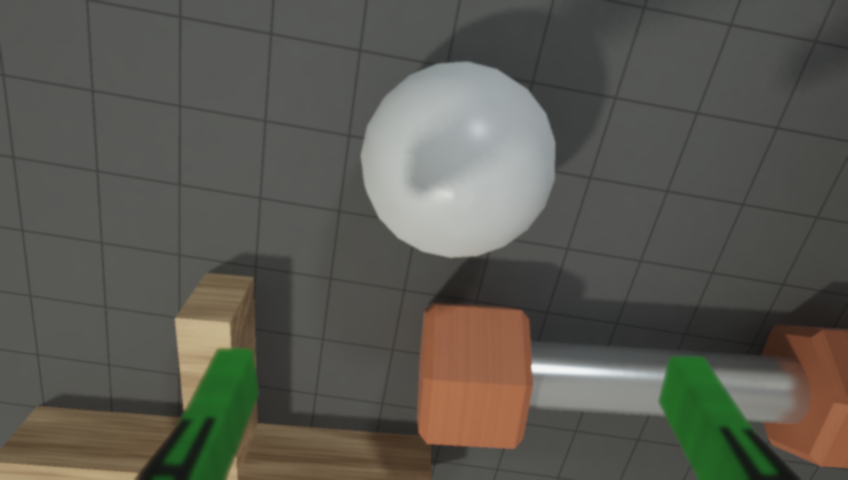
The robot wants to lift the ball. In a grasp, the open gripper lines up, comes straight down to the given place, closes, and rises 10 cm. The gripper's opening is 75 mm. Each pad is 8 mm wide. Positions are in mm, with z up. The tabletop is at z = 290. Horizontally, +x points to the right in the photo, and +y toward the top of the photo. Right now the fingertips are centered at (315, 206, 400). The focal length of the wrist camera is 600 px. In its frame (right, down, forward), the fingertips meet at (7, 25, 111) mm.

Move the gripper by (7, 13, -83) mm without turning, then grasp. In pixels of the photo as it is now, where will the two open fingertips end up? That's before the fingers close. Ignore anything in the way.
(346, 163) and (596, 168)

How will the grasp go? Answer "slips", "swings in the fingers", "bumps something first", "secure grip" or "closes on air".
secure grip
